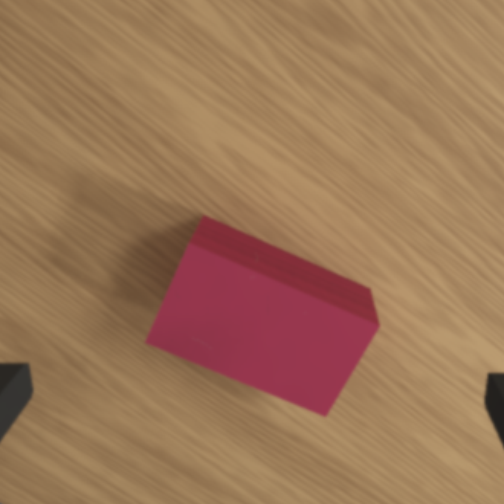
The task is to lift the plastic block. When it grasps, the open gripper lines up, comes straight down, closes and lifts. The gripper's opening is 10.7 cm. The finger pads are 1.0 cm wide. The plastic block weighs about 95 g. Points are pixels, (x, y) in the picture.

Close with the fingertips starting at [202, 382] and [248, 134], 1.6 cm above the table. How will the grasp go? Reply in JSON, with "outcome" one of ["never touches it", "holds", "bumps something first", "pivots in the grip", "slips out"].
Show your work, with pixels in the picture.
Way in: clear.
The fingers overlap it by 1.5 cm from their tips.
Width at the pads: 5.0 cm
Once gripped, the pads press on it about 20° from head-on.
Weight: about 95 g
Center of mass: [263, 314], 2.0 cm horizontally from the middle of where it's gripped
The pads can hold that.
Answer: {"outcome": "holds"}
